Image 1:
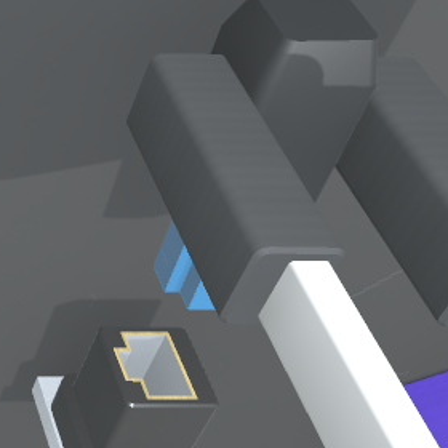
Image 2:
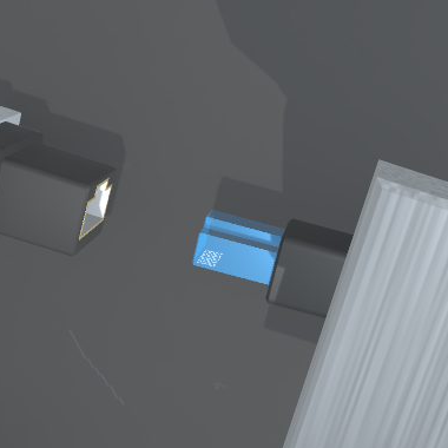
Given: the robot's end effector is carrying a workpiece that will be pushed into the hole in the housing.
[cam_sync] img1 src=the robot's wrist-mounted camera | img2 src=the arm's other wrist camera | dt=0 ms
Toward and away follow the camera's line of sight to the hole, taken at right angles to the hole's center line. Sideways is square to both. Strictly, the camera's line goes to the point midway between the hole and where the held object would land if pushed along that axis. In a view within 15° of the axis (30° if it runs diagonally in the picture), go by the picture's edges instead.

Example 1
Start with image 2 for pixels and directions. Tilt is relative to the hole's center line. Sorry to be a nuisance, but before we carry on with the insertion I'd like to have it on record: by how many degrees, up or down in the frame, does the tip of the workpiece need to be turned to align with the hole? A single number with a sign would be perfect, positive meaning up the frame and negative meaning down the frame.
+2°
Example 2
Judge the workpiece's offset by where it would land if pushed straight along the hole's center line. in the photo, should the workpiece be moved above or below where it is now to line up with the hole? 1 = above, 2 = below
2
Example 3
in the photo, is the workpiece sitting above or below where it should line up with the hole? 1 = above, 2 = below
1
